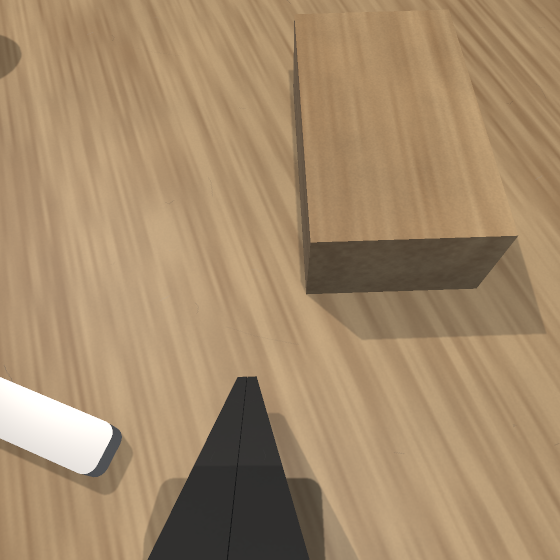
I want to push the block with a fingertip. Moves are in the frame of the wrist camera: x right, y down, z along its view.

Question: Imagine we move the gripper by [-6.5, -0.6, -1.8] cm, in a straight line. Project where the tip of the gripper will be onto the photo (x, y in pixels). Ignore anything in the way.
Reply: [0, 382]

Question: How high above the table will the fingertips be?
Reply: 3.2 cm

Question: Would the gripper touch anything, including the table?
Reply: No

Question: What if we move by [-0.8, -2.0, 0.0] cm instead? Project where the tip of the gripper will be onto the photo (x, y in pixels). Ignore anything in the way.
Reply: [222, 325]

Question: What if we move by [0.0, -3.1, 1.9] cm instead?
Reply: [251, 286]

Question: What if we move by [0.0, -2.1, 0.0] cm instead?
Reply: [248, 319]

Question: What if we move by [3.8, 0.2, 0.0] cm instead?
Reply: [373, 396]
